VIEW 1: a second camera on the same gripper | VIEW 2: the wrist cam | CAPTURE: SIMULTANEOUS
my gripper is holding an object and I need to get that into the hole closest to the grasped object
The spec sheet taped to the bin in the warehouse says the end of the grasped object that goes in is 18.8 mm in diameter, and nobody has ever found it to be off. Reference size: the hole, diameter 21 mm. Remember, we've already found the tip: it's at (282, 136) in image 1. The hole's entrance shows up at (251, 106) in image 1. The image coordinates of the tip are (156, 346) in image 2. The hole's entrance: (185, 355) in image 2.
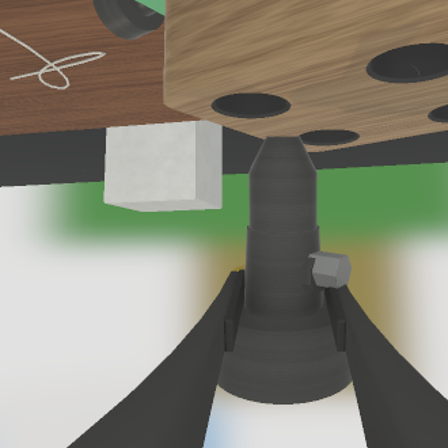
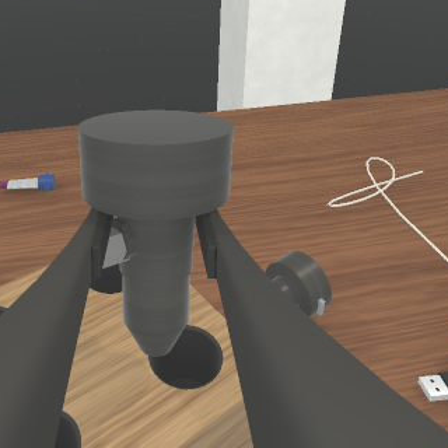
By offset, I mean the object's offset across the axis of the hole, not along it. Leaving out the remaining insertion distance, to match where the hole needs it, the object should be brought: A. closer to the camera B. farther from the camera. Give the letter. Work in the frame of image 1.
B
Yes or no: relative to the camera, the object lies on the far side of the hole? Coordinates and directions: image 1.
No
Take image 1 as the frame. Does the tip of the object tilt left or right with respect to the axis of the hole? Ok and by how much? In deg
0.5 deg right
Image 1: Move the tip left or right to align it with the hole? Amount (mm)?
8.7 mm left
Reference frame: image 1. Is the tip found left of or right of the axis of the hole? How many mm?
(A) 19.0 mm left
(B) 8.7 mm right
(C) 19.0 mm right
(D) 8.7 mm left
B
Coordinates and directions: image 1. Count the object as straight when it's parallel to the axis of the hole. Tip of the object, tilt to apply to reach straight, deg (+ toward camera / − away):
-14.8°
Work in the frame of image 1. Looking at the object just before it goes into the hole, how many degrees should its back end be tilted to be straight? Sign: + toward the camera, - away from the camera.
+14.8°
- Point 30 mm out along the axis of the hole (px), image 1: (252, 210)
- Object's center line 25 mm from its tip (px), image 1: (283, 226)
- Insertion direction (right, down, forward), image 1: [-0.02, -0.99, 0.16]
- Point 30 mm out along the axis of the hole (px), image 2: (186, 281)
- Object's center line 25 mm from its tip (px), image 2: (155, 266)
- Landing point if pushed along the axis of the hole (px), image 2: (156, 370)
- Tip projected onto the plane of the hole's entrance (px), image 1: (282, 100)
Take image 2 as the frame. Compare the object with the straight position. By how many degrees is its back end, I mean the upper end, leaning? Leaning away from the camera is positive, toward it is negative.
+14.8°
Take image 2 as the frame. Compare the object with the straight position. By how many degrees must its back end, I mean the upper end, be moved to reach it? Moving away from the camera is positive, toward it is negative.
-14.8°
